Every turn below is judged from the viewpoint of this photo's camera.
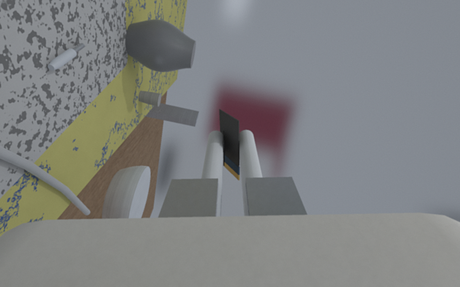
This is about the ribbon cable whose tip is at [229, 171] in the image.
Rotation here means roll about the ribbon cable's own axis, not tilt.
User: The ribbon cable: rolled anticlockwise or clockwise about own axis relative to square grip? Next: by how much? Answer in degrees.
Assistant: 30° anticlockwise
